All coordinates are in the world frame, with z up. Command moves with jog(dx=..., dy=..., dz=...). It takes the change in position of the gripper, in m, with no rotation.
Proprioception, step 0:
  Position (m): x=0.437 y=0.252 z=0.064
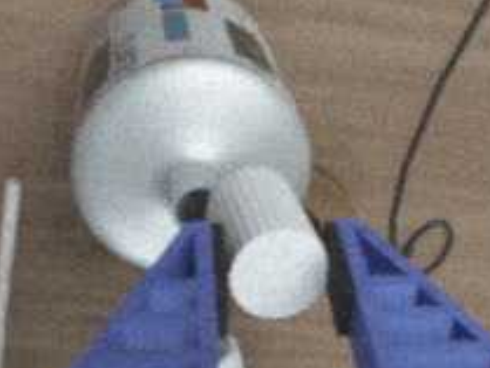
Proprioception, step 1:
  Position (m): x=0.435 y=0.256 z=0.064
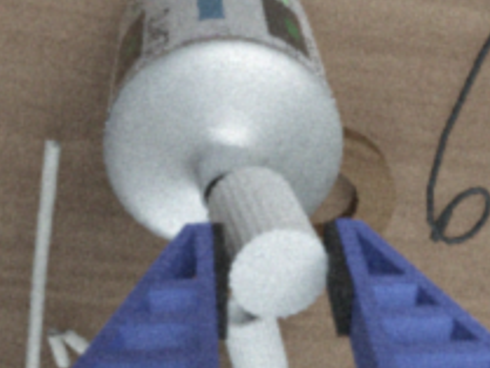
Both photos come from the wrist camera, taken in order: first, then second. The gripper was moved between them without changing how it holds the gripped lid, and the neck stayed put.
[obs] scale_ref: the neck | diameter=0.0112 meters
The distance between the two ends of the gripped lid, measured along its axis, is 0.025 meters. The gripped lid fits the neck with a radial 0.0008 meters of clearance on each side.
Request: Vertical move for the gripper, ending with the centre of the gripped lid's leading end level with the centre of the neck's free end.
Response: jog(dx=0.000, dy=0.000, dz=-0.005)

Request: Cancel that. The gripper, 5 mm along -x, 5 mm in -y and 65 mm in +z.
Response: jog(dx=-0.005, dy=-0.005, dz=0.065)
